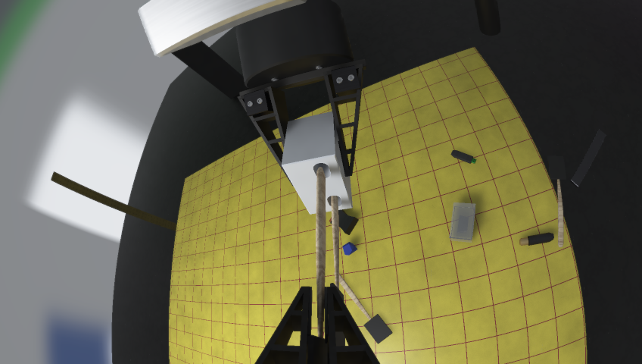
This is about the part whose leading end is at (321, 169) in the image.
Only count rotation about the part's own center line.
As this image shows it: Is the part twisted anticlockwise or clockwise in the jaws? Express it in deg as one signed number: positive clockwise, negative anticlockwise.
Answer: -16
